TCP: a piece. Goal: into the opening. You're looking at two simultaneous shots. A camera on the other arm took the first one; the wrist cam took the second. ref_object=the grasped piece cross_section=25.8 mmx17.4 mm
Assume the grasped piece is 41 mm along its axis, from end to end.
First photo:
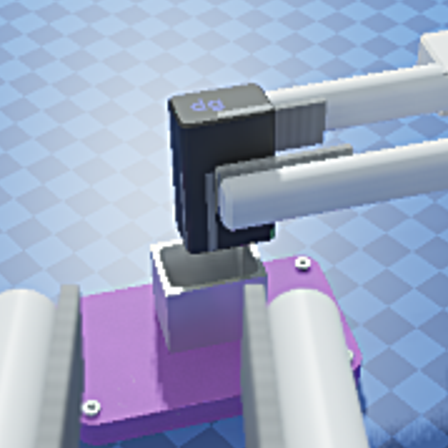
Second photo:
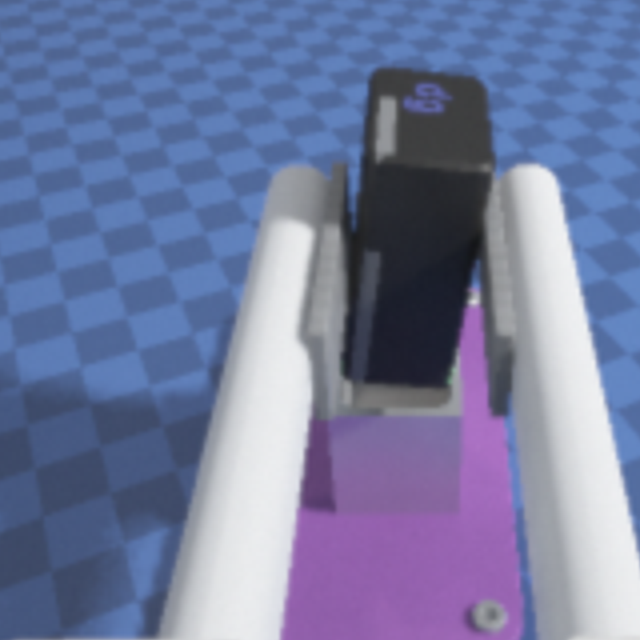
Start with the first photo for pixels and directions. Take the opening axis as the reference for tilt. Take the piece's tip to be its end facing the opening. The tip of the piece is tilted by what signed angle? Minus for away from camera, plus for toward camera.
+7°
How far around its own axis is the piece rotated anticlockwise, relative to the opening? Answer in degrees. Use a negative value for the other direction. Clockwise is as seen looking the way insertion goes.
0
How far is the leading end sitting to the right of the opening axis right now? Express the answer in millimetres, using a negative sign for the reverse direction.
+5.0
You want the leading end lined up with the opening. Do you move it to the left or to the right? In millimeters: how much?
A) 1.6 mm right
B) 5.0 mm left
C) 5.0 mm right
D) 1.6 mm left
B
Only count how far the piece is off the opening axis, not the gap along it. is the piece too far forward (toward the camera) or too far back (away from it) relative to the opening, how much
too far back, 1.5 mm
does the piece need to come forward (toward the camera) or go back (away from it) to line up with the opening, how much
forward, 1.5 mm
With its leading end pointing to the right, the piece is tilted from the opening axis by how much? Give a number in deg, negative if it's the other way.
+1
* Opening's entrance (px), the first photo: (208, 260)
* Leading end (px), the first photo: (225, 232)
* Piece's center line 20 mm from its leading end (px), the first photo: (223, 171)
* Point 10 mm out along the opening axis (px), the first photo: (207, 234)
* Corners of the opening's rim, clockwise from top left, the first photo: (156, 247), (243, 231), (261, 272), (170, 290)
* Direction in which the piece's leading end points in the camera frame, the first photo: [0.05, 0.77, 0.64]
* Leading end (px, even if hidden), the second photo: (396, 330)
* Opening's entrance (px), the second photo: (397, 349)
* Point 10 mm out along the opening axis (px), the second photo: (396, 305)
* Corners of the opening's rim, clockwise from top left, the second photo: (349, 299), (448, 298), (452, 407), (338, 408)
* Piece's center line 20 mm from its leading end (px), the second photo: (411, 232)
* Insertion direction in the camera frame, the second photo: [-0.01, 0.82, 0.57]
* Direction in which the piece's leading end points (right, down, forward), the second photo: [-0.14, 0.81, 0.57]
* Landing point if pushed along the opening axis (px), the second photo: (397, 371)
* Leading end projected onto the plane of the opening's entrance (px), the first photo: (225, 256)
